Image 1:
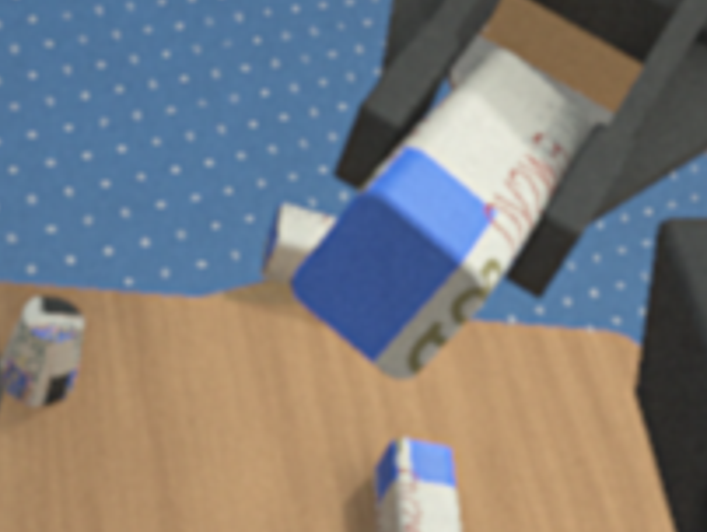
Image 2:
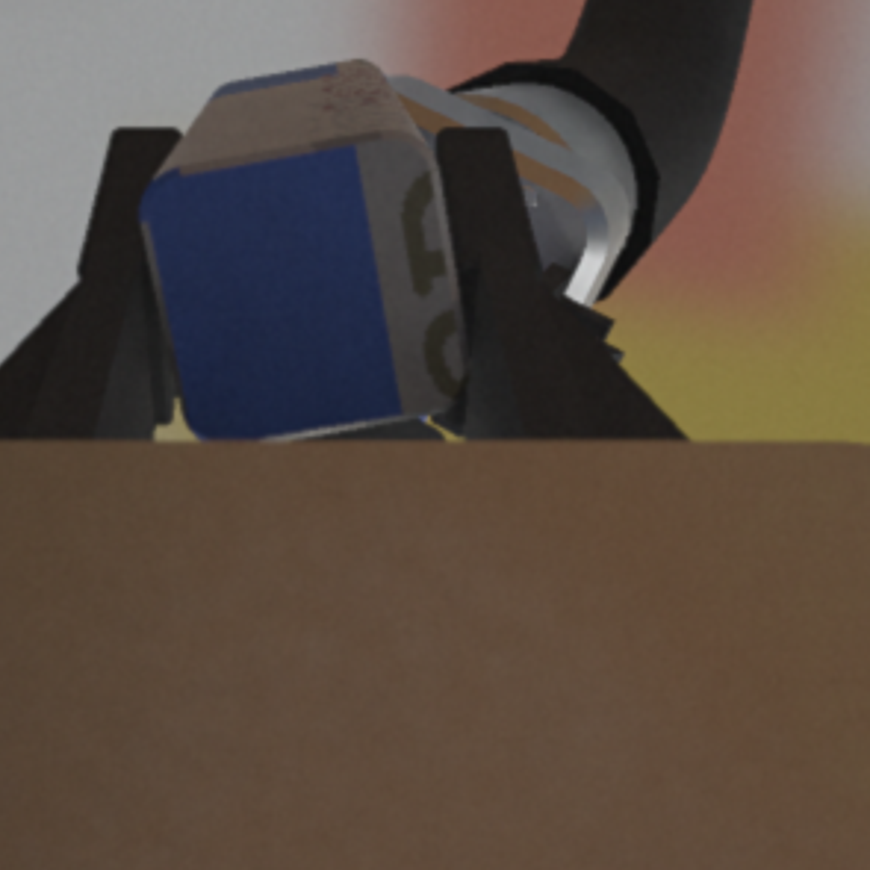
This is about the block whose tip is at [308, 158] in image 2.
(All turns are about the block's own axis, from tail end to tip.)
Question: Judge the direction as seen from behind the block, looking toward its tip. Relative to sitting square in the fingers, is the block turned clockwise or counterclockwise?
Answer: Counterclockwise
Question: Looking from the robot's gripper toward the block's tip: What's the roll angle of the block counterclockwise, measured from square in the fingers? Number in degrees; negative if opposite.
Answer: 10.3
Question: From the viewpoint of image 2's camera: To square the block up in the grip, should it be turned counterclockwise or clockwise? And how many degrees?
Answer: 10.3° clockwise
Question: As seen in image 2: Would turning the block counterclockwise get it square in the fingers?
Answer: No
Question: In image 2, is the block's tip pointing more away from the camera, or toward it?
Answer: Away
